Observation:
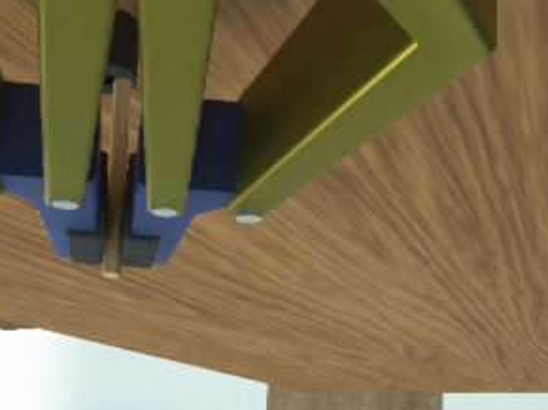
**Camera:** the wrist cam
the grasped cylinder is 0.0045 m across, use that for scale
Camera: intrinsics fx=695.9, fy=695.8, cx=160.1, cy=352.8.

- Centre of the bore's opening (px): (106, 80)
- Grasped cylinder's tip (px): (122, 81)
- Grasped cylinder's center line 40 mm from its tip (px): (113, 237)
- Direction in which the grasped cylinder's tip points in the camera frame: [0.05, -0.99, 0.12]
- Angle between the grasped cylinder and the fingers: 90°
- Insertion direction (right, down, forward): [0.05, -0.99, 0.12]
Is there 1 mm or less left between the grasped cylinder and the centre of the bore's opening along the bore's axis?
No
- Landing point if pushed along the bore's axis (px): (124, 61)
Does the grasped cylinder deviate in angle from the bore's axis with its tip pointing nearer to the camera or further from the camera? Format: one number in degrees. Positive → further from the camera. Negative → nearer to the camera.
0
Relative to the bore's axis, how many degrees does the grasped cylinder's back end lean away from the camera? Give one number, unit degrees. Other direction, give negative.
0
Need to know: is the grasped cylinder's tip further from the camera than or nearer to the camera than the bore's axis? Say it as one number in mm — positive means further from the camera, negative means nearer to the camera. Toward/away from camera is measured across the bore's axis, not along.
-10
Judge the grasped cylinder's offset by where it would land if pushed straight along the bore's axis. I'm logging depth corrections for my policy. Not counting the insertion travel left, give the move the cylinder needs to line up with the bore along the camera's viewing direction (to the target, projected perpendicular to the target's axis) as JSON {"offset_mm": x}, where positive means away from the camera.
{"offset_mm": 10}
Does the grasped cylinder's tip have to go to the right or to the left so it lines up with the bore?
Left
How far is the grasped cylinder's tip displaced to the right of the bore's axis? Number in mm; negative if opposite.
+4
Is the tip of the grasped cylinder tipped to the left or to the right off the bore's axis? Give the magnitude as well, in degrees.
0°
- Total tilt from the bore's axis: 0°
